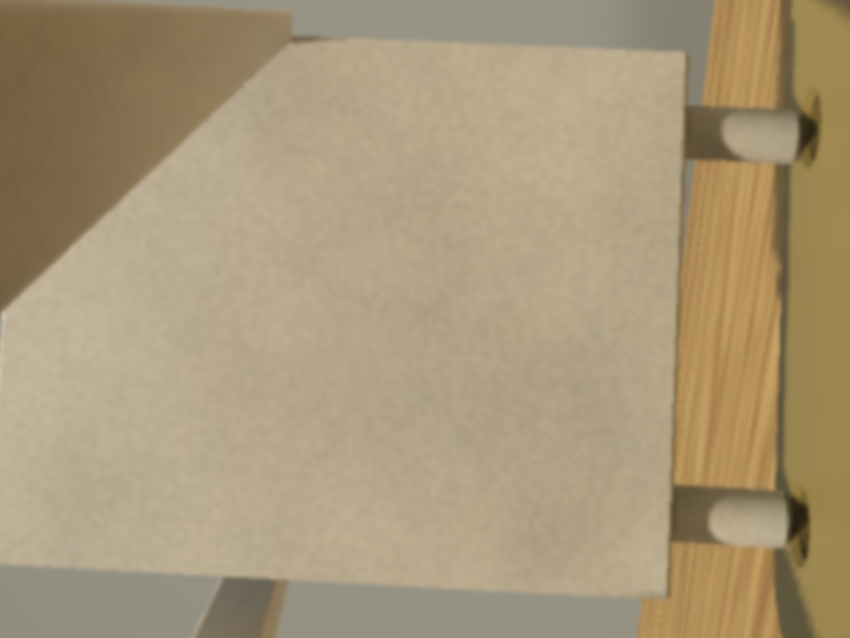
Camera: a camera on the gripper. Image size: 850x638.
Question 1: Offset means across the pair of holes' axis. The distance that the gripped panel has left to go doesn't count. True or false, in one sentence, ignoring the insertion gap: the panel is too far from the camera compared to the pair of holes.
True, it is too far from the camera.

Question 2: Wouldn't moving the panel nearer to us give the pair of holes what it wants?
Yes

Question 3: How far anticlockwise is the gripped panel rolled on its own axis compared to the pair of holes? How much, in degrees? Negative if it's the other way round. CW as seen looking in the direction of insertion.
0

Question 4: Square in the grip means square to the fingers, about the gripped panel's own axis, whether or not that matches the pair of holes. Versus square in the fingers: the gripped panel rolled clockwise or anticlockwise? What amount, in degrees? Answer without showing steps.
24 degrees anticlockwise

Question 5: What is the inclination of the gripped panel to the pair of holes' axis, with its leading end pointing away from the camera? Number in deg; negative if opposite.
0
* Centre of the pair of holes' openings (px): x=804, y=323
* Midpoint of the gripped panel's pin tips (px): x=791, y=325
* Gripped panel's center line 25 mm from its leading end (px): x=545, y=313
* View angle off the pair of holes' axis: 76 degrees
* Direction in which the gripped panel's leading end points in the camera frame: [1.00, 0.05, -0.02]
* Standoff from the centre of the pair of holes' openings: 0.1 mm
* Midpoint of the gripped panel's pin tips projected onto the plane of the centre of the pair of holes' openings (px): x=793, y=325
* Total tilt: 0 degrees
